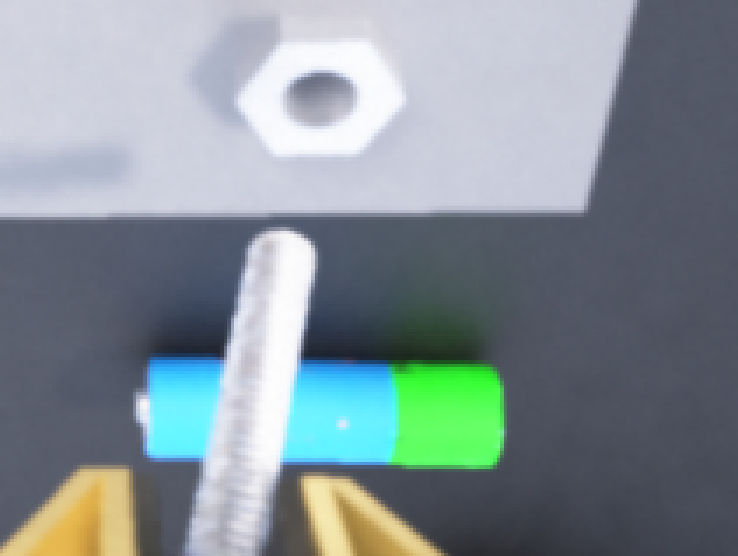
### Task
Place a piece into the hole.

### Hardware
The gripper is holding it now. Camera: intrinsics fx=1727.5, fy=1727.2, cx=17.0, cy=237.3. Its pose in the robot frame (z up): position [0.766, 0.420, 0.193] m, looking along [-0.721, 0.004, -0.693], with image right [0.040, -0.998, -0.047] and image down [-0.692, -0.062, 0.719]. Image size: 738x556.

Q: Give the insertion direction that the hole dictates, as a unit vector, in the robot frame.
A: [0.00, 0.00, -1.00]
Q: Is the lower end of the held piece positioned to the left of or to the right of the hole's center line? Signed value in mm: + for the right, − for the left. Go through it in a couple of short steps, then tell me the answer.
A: Leading end at (282, 252), hole at (320, 100)
Gap along the axis ≈ 10.2 mm
Pushed straight in, it lands at (276, 175)
Its miss has a component of 51.2 px to the left
Scale that way ≈ 10.75 px/mm
Offset = 51.2 / 10.75 = 4.8 mm
Answer: -4.8
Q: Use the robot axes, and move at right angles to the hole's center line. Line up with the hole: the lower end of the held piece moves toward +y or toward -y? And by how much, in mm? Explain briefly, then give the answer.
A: Move to the right ≈ 4.8 mm, along [0.22, -0.97, 0.00]
Move further from the camera ≈ -9.1 mm, along [-0.97, -0.22, 0.00]
y: 4.8 × -0.97 + -9.1 × -0.22 = -2.7 mm
Answer: -y, 2.7 mm
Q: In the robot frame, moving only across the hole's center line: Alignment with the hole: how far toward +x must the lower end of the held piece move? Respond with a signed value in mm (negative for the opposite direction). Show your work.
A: Move to the right ≈ 4.8 mm, along [0.22, -0.97, 0.00]
Move further from the camera ≈ -9.1 mm, along [-0.97, -0.22, 0.00]
x: 4.8 × 0.22 + -9.1 × -0.97 = 9.9 mm
Answer: 9.9
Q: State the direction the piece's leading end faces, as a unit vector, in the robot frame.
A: [0.00, -0.19, -0.98]
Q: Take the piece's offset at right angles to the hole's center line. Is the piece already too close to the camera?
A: No
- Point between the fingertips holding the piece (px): (210, 521)
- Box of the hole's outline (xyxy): [279, 69, 361, 130]
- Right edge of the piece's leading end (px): (313, 254)
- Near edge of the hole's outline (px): (317, 69)
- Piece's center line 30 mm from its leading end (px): (231, 514)
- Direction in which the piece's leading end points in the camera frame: [0.24, -0.70, 0.68]
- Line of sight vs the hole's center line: 42°
